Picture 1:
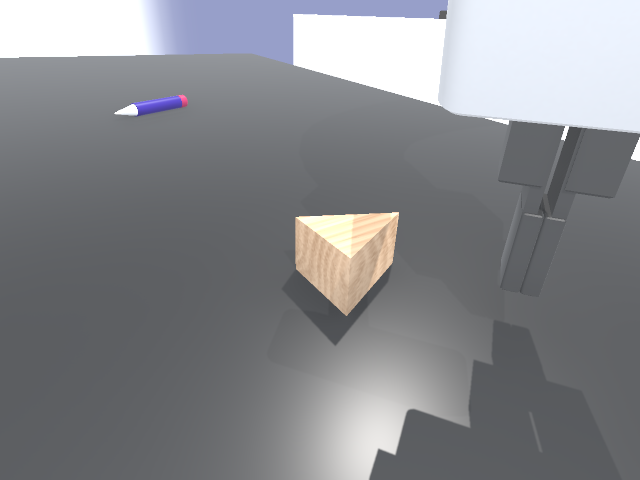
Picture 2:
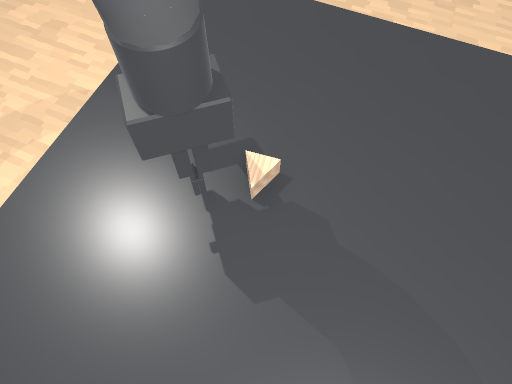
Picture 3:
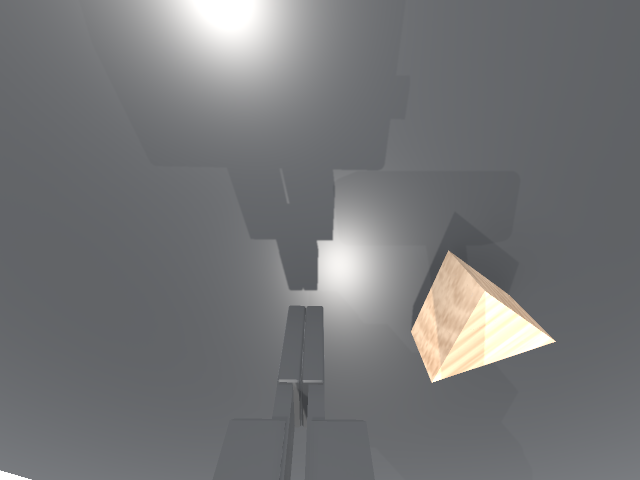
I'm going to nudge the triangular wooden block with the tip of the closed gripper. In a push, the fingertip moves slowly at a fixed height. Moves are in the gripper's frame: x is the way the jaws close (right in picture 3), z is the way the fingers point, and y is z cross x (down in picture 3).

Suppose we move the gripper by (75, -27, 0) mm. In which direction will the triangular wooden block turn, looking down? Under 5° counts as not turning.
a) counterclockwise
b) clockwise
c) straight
b

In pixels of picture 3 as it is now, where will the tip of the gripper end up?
(496, 280)

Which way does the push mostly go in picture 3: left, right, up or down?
right

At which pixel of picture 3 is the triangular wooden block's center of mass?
(469, 315)

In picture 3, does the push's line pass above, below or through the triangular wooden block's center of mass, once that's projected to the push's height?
Above it

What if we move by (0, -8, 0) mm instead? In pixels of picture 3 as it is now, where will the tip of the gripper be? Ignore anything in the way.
(306, 313)

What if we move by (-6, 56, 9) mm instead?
(297, 388)

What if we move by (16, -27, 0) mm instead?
(346, 276)

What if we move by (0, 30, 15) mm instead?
(307, 346)

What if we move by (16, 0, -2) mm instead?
(341, 331)

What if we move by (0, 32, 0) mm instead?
(306, 375)
